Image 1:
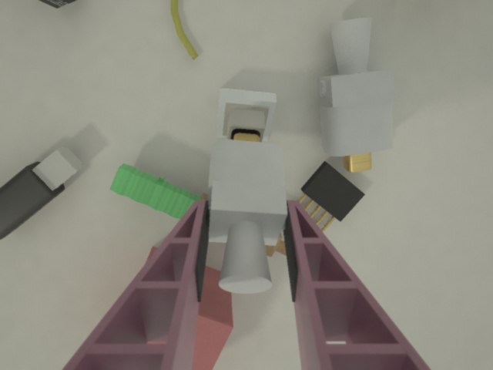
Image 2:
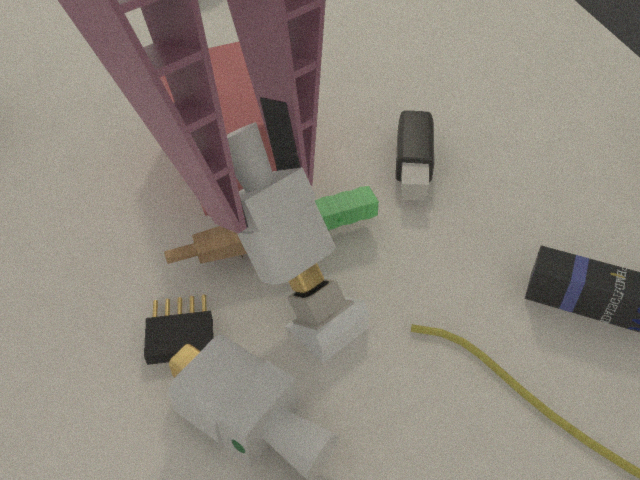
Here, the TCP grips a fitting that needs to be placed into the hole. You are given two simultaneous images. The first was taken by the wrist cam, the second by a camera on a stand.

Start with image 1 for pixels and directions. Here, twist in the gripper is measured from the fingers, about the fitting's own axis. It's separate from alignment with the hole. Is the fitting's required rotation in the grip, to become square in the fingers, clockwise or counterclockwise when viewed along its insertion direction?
Counterclockwise
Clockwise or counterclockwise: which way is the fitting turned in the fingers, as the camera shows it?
clockwise
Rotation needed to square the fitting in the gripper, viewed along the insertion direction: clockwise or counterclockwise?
Counterclockwise
